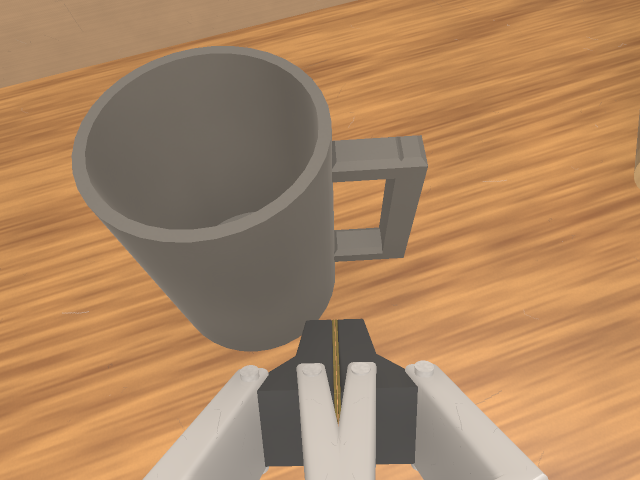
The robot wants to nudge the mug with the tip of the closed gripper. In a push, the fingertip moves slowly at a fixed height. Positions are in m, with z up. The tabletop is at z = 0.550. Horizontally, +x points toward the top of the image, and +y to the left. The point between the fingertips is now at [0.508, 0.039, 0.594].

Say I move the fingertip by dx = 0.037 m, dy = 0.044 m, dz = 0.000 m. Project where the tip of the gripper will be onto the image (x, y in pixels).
[209, 248]

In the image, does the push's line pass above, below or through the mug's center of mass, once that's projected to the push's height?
Below it

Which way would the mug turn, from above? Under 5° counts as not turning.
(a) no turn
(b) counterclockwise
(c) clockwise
c
